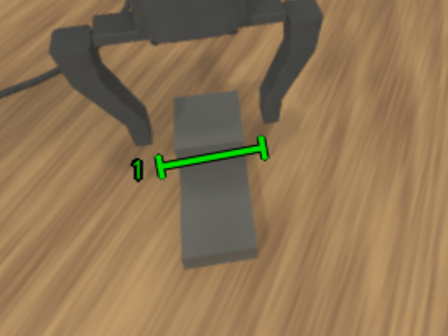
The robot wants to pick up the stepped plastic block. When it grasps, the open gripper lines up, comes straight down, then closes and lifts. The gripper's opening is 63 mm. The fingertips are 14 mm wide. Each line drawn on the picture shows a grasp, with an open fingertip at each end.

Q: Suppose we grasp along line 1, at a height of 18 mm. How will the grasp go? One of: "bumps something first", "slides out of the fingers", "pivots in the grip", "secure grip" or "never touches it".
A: secure grip
